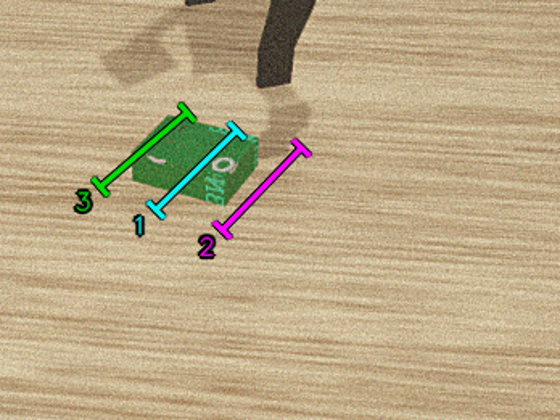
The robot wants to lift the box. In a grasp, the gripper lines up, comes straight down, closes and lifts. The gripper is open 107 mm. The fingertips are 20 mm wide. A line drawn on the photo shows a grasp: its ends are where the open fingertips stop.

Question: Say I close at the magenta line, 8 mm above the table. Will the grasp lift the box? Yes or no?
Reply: No
